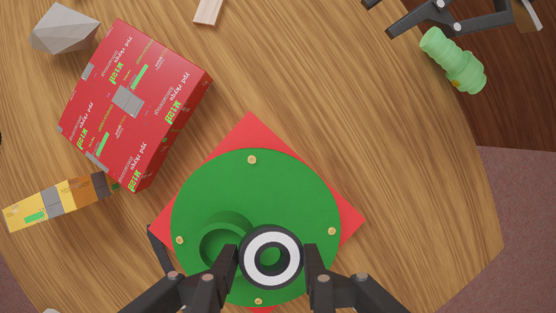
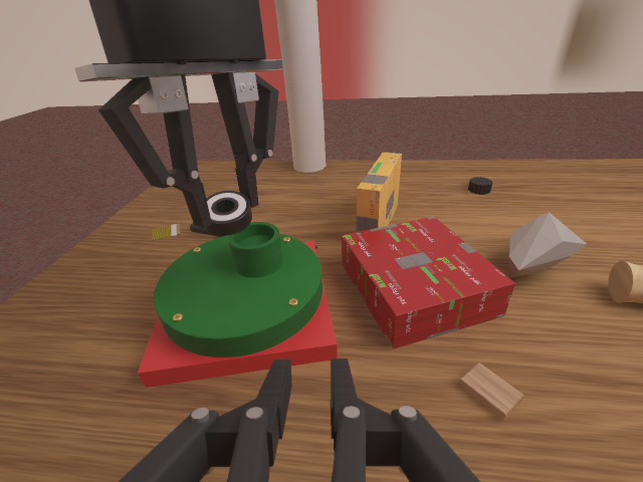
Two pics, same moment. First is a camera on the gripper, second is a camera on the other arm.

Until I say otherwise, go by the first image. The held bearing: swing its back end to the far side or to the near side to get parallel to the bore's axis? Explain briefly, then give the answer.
Leading end at [268, 254]
10 mm back along its center line: [272, 258]
If it were straight, that would be at [269, 262]
The difference has a component of 4.1 px to the near side
At about 1.81 px/mm, that's 4.1 / 1.81 = 2.3 mm
Its back end leans asin(2.3 / 10) = 13° that way, so its leading end points to the far side
Answer: Far side
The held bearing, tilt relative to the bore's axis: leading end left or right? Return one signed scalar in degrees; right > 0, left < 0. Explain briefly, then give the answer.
Leading end at [268, 254]
10 mm back along its center line: [272, 258]
If it were straight, that would be at [269, 262]
The difference has a component of 2.5 px right
At about 2.06 px/mm, that's 2.5 / 2.06 = 1.2 mm
Its back end leans asin(1.2 / 10) = 7° that way, so its leading end points left
Answer: -7
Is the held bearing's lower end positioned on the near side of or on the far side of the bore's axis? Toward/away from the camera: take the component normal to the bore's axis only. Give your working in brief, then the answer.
The first image: leading end at [268, 254], bore at [223, 251]
The second image: leading end at [228, 218], bore at [253, 234]
Let g be the gap along the axis, d the offset away from the first image's camera, and s the offset to the right in the first image
s ≈ 25.9 mm
In the first image it looks -5.5 mm out along the axis: 0.44 g + 0.89 d - 0.15 s = -5.5
In the second image it looks 14.0 mm out along the axis: 0.86 g + 0.46 d - 0.23 s = 14.0
Solving: g = 32.9 mm, d = -18.1 mm
Answer: Near side
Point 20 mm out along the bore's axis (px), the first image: [219, 265]
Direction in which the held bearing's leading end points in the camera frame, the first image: [-0.22, 0.13, 0.97]
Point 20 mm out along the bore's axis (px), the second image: [249, 212]
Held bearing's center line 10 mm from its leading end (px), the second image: [225, 207]
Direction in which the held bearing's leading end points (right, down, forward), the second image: [-0.01, 0.67, 0.74]
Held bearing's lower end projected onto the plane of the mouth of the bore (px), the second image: [237, 257]
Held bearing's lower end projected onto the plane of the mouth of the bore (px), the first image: [267, 232]
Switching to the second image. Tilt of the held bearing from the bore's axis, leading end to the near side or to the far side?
Far side
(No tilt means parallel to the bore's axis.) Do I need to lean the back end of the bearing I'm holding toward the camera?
No.
